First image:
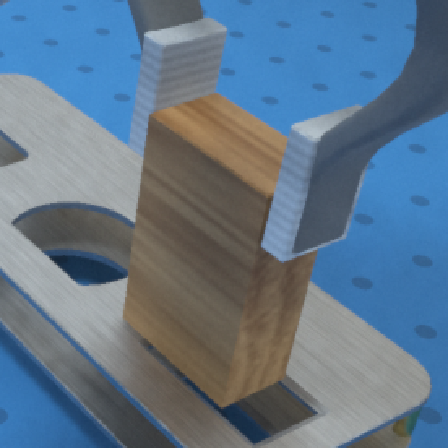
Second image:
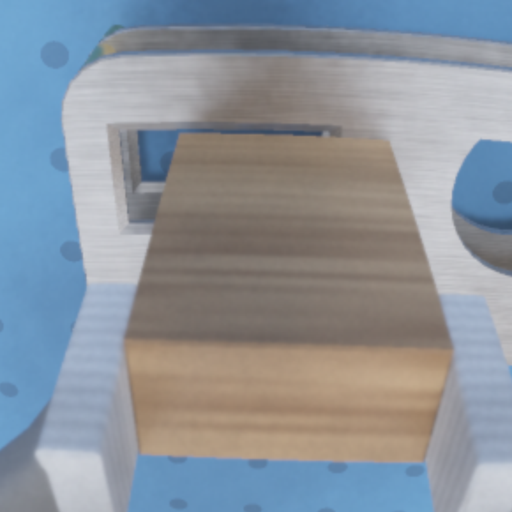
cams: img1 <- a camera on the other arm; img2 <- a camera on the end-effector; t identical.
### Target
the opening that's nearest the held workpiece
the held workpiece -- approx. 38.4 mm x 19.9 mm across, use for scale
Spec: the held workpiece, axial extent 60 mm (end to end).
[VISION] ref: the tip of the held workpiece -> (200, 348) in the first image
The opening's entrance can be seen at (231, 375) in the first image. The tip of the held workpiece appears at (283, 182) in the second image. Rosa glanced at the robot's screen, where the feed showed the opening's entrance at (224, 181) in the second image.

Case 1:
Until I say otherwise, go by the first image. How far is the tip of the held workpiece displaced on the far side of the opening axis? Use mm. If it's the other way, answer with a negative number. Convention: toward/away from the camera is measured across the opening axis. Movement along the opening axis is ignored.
+7.0
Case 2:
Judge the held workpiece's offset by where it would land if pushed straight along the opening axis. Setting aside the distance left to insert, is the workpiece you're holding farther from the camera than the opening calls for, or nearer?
Farther
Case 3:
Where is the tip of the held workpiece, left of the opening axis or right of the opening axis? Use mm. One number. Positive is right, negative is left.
-8.7
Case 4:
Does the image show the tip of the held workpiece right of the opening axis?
No
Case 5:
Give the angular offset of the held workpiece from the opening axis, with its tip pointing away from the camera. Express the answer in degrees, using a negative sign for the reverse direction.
+1
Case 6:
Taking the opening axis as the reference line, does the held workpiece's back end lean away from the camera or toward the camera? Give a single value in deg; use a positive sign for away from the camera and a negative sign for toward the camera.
-1
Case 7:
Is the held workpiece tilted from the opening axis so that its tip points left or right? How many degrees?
Right, 1 degree
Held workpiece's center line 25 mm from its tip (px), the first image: (215, 269)
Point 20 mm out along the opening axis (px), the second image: (217, 237)
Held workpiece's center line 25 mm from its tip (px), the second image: (284, 252)
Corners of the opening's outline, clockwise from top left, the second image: (117, 132), (330, 134), (323, 229), (127, 226)
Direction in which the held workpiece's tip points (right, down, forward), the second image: [0.04, -0.67, 0.74]
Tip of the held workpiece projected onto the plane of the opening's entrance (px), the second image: (283, 181)
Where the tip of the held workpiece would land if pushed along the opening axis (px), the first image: (200, 349)
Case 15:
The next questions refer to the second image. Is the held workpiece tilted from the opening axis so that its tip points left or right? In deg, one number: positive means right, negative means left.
0
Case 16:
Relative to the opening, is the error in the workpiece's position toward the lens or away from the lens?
Toward the lens
